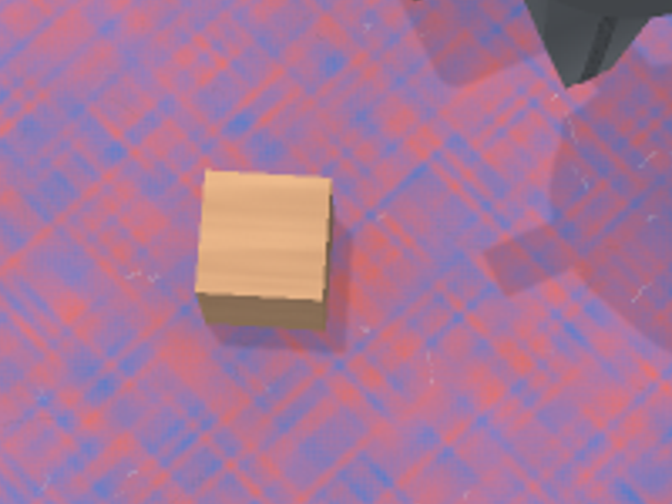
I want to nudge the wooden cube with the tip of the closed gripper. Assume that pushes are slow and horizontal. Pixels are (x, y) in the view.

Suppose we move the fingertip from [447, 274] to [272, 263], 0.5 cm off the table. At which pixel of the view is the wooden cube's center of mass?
[267, 252]

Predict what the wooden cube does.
It slides along with almost no turn.
